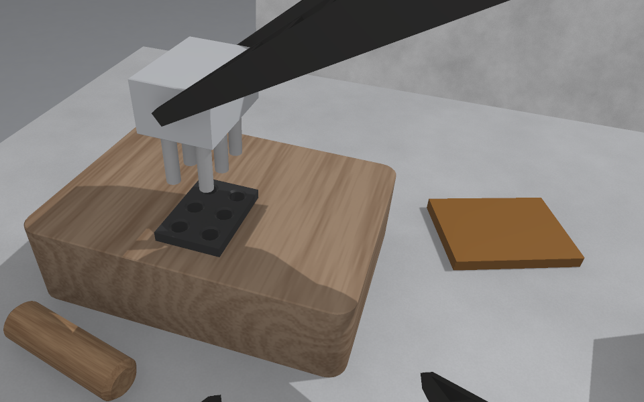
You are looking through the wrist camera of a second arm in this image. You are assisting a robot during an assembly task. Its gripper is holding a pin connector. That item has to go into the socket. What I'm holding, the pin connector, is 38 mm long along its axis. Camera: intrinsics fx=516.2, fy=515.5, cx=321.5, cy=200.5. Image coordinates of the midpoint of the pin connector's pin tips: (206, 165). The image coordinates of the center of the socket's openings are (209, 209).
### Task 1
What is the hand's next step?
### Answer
It's lined up and straight, so push it straight in.
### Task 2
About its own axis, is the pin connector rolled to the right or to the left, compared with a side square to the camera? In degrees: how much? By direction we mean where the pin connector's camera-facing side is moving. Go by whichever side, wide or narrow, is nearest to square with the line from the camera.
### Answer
28° left
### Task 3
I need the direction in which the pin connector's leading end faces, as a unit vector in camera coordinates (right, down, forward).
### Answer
[-0.07, 0.79, 0.61]
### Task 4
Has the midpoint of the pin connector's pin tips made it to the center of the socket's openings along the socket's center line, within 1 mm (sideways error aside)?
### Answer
no
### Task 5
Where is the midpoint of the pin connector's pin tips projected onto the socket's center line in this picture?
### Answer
(205, 165)
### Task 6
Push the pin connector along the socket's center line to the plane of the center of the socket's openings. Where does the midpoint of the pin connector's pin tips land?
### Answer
(209, 209)
